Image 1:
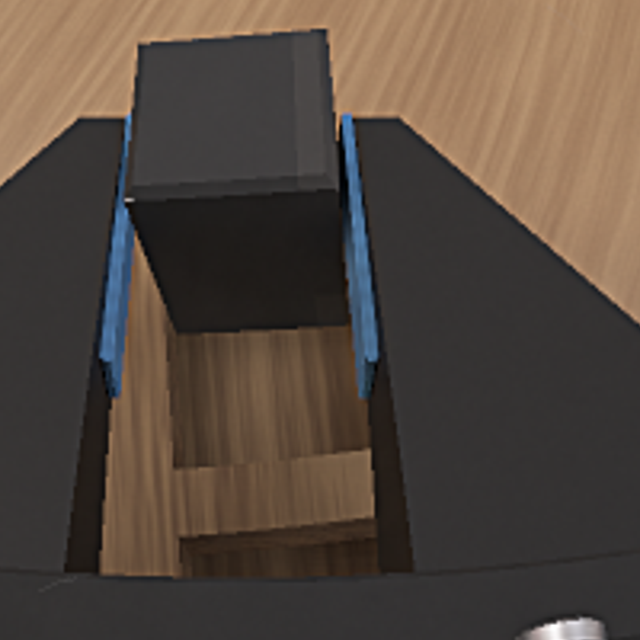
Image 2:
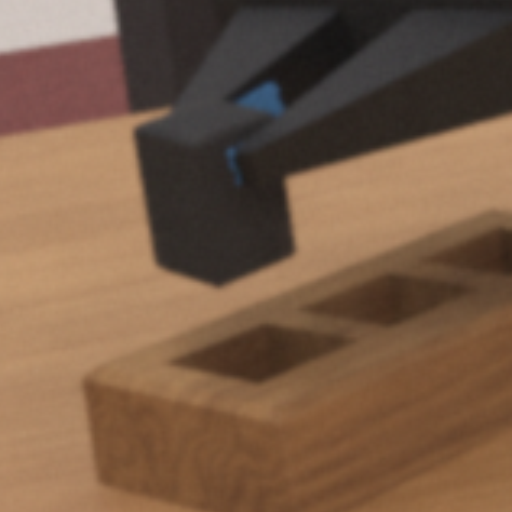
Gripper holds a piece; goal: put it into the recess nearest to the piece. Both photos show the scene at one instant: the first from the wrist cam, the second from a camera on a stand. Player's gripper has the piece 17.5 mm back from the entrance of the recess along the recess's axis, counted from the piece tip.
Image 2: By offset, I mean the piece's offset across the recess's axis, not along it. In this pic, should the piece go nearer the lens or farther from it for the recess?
Farther
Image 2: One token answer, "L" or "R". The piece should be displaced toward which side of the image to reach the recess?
R
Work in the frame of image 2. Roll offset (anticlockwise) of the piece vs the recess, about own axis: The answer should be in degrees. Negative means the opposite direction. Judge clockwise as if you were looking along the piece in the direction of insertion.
-5
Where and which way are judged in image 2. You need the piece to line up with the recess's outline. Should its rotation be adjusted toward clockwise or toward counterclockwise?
It should be adjusted toward counterclockwise.
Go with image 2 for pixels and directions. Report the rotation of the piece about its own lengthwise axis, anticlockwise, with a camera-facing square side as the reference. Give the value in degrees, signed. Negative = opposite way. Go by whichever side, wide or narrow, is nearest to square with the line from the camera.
35
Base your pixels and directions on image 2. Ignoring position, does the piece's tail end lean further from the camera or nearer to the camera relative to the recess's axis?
nearer
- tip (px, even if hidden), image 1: (263, 260)
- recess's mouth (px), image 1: (271, 362)
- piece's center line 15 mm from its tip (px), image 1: (245, 180)
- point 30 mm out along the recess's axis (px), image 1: (260, 248)
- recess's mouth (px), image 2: (261, 352)
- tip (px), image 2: (226, 263)
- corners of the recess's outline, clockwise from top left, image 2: (163, 363), (264, 322), (359, 340), (258, 384)
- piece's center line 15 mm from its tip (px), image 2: (213, 181)
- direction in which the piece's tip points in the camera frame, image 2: [0.10, 0.92, 0.37]
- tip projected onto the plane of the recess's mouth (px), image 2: (240, 360)
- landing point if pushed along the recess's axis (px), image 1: (268, 324)
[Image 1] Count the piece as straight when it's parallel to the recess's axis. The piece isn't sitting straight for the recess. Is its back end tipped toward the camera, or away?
Away
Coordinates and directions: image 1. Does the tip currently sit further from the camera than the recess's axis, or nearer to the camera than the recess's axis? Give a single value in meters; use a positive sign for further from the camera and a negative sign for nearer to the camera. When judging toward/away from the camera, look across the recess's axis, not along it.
0.005
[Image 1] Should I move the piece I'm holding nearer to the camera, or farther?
I should move it nearer.
